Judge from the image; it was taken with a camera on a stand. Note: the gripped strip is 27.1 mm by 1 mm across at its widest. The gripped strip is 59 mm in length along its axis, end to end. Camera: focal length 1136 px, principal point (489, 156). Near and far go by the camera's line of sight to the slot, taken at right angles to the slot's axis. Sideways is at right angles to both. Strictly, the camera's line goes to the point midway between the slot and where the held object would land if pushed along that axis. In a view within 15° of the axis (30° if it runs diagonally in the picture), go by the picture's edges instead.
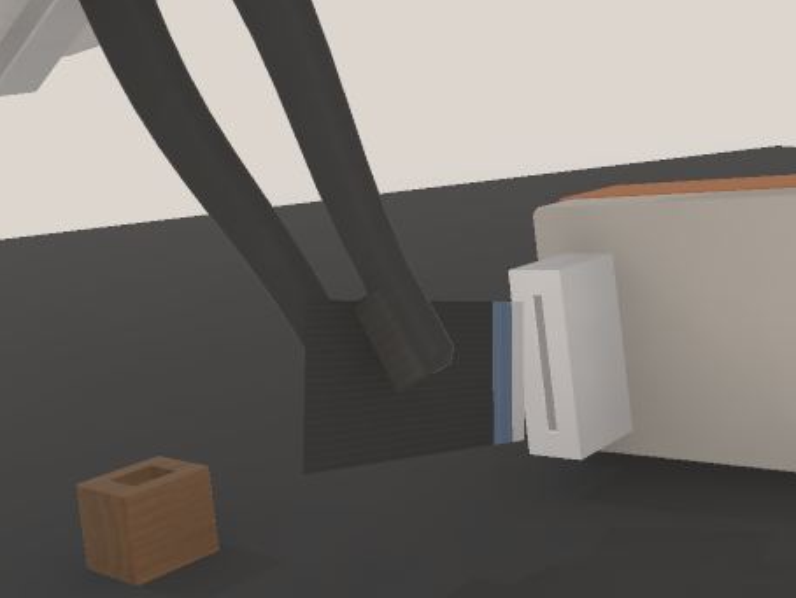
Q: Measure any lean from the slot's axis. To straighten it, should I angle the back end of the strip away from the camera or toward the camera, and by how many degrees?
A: Away from the camera, 6 degrees

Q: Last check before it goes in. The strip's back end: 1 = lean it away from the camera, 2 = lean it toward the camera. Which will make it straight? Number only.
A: 1

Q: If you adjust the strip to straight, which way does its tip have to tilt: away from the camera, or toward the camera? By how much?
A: Toward the camera, 6 degrees

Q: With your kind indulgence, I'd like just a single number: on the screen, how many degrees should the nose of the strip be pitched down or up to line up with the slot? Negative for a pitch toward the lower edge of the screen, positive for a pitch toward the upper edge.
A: +11°

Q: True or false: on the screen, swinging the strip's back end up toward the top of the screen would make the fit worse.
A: True

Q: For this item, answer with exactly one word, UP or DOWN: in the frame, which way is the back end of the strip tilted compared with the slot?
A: UP

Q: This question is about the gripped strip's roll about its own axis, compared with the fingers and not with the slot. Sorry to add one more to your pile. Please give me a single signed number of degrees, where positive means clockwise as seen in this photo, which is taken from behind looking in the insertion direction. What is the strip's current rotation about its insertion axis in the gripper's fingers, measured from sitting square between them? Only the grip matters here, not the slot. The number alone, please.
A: 25

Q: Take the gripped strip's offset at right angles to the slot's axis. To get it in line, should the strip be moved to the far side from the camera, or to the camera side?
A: To the far side from the camera, 1 mm.

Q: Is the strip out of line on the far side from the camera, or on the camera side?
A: On the camera side, 1 mm.

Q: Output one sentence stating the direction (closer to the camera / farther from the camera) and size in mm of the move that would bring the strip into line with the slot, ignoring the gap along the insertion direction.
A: Move it 1 mm farther from the camera.
